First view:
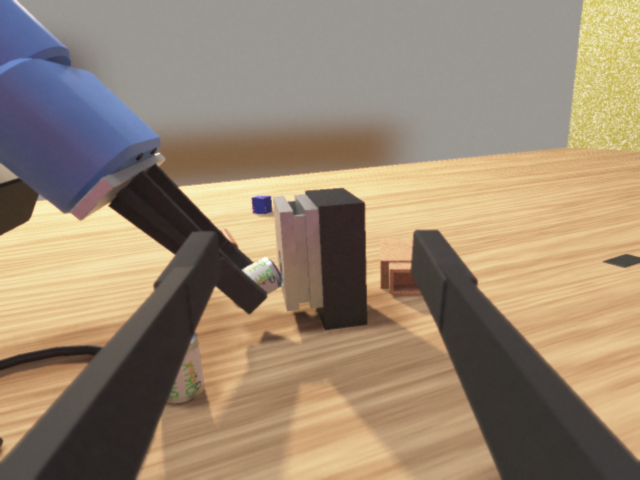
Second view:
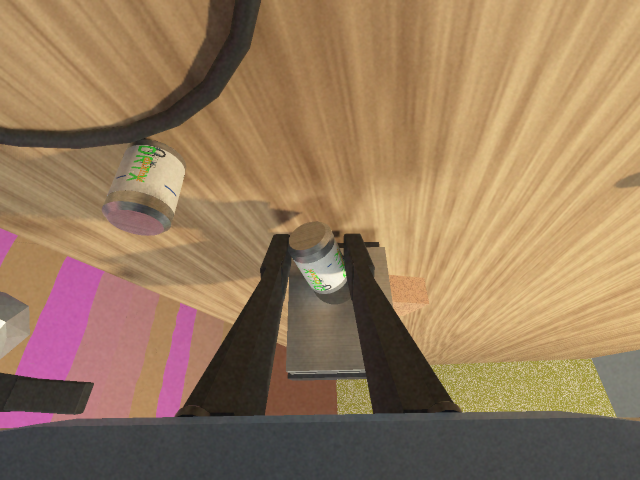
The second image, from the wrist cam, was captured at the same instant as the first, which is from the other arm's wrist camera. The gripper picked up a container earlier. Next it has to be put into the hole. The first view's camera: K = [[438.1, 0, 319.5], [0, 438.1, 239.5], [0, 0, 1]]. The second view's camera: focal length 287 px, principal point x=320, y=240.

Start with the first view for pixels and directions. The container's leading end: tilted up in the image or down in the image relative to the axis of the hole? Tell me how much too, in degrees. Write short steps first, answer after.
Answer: Leading end at x=275, y=270
10 mm back along its center line: x=261, y=278
If it were straight, that would be at x=259, y=272
The difference has a component of 6.1 px down in the image
At about 1.59 px/mm, that's 6.1 / 1.59 = 3.8 mm
Its rear end leans asin(3.8 / 10) = 22° that way, so its leading end points up in the image
Answer: 22° up

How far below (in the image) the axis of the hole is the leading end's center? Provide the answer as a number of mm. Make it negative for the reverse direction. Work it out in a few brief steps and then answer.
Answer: Leading end at x=275, y=270, hole at x=281, y=267
Gap along the axis ≈ 3.8 mm
Pushed straight in, it lands at x=281, y=270
Its miss has a component of 2.3 px down in the image
Scale that way ≈ 1.56 px/mm
Offset = 2.3 / 1.56 = 1.5 mm
Answer: 1.5

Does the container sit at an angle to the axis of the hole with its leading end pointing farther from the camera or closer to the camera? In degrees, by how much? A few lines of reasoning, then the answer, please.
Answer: If it were straight, the container would be seen about 87° from end-on
It's seen about 76° from end-on
Its rear end leans 87 - 76 = 11° closer to the camera, so its leading end points farther from the camera
Answer: 11° farther

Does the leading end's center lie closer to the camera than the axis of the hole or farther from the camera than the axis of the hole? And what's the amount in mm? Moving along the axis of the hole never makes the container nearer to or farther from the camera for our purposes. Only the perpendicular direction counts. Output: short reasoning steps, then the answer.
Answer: The first view: leading end at x=275, y=270, hole at x=281, y=267
The second view: leading end at x=330, y=278, hole at x=334, y=282
Let g be the gap along the axis, d the offset away from the first view's camera, and s the offset downward in the first view
s ≈ 1.5 mm
In the first view it looks 3.7 mm out along the axis: 1.0 g + 0.06 d = 3.7
In the second view it looks -2.2 mm across the axis (right is positive): 0.91 d - 0.42 s = -2.2
Solving: g = 3.8 mm, d = -1.7 mm
Answer: 1.7 mm closer

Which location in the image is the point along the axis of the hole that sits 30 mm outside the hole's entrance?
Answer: x=233, y=272

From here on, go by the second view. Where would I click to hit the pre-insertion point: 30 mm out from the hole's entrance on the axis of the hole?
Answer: x=335, y=258

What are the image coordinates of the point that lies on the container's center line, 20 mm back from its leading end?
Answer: x=316, y=252

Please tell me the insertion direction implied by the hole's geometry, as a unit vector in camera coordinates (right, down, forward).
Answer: [0.03, 0.47, 0.88]

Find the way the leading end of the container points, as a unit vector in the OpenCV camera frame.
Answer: [0.34, 0.68, 0.65]

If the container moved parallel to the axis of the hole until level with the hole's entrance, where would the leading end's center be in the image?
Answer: x=330, y=281

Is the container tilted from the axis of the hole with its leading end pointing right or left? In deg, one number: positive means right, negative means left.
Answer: 19

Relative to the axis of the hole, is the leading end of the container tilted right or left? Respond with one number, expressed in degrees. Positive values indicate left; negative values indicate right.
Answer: -19
